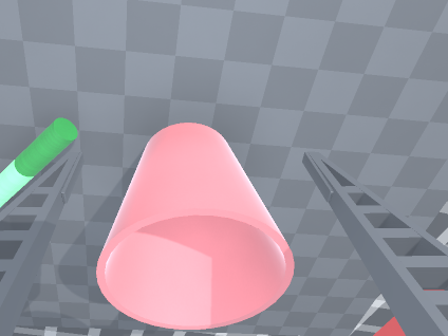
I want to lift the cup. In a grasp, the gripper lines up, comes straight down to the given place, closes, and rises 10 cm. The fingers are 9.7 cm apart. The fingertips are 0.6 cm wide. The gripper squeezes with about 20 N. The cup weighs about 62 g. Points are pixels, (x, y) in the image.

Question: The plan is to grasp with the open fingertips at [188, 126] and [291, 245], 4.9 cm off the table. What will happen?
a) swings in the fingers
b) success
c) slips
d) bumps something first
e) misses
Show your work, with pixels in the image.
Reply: Way in: clear.
The fingers overlap it by 2.8 cm from their tips.
They meet a corner or a slope.
That's too steep for friction to hold.
Answer: c
